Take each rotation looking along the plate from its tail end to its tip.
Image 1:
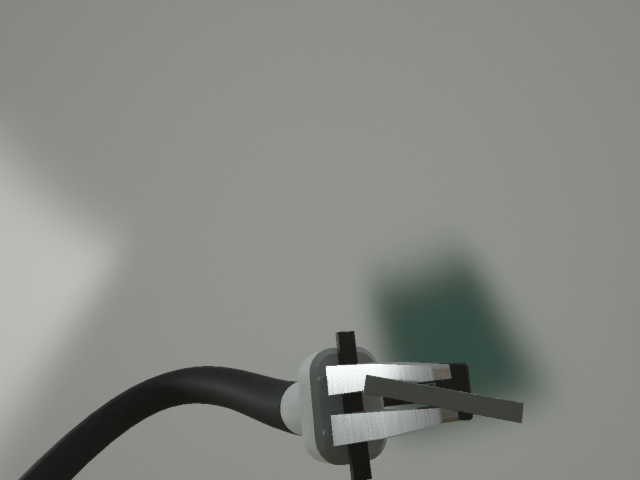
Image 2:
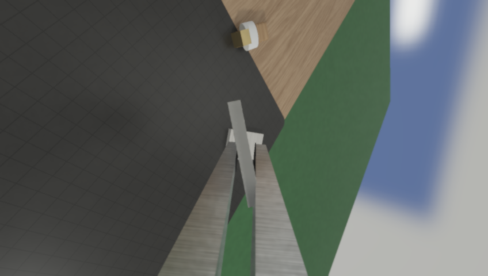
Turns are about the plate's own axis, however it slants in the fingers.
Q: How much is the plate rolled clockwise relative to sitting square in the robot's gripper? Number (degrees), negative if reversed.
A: -16
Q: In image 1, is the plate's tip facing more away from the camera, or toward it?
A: toward
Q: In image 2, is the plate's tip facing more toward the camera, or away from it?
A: away
